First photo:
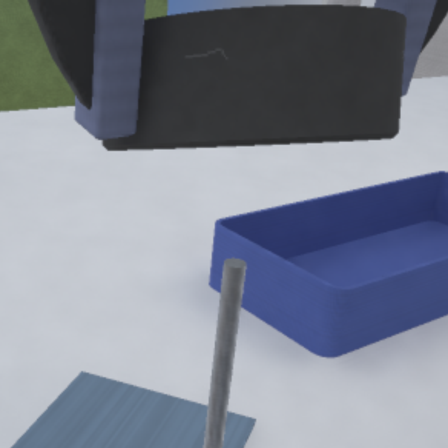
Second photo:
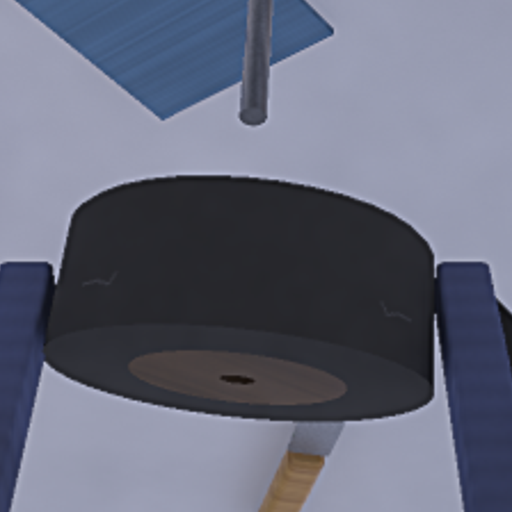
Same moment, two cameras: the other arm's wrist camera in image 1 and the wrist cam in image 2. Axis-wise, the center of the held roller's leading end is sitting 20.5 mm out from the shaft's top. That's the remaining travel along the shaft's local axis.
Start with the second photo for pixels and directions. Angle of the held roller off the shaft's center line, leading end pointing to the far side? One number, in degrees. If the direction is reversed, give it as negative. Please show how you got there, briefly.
Leading end at (251, 243)
10 mm back along its center line: (242, 326)
If it were straight, that would be at (247, 317)
The difference has a component of 12.3 px to the far side
At about 4.57 px/mm, that's 12.3 / 4.57 = 2.7 mm
Its tail end leans asin(2.7 / 10) = 16° that way, so its leading end points to the near side
Answer: -16

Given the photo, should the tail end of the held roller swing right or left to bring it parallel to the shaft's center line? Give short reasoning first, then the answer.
Leading end at (251, 243)
10 mm back along its center line: (242, 326)
If it were straight, that would be at (247, 317)
The difference has a component of 3.6 px left
At about 8.46 px/mm, that's 3.6 / 8.46 = 0.4 mm
Its tail end leans asin(0.4 / 10) = 2° that way, so its leading end points right
Answer: Right

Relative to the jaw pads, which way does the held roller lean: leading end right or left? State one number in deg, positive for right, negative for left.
5

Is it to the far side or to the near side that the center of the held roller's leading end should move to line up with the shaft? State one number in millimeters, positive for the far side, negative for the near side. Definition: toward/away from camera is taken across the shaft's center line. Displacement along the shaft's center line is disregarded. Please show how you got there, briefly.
The second photo: leading end at (251, 243), shaft at (252, 116)
The first photo: leading end at (246, 144), shaft at (235, 262)
Let g be the gap along the axis, d the offset away from the second photo's camera, and s the offset to the right in the second photo
s ≈ 0.9 mm
In the second photo it looks 15.4 mm out along the axis: 0.77 g + 0.64 d = 15.4
In the first photo it looks -0.5 mm across the axis (right is positive): -0.58 d - 0.81 s = -0.5
Solving: g = 20.3 mm, d = -0.4 mm
Answer: 0.4
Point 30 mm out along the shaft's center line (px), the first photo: (257, 79)
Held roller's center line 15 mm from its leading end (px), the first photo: (246, 39)
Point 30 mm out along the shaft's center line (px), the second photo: (239, 315)
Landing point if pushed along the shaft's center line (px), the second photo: (259, 115)
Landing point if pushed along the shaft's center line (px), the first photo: (232, 264)

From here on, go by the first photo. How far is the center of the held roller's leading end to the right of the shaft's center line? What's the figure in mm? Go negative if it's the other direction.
-0.5

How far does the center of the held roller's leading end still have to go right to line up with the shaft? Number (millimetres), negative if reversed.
0.5
